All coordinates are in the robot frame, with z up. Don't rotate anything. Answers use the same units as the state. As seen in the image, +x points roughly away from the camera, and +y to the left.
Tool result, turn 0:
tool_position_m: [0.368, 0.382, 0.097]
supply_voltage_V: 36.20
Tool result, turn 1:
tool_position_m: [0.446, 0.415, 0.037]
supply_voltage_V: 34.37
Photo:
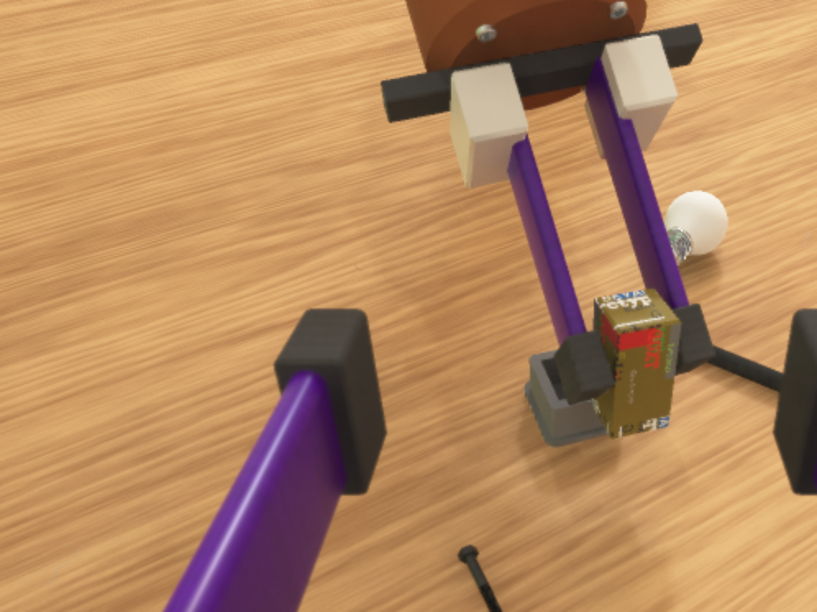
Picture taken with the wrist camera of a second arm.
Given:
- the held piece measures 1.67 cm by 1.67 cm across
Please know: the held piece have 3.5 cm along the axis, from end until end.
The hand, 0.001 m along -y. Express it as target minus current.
[0.000, -0.001, 0.000]

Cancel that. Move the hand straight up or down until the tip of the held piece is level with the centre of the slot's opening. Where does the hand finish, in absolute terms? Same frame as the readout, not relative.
[0.446, 0.415, 0.030]
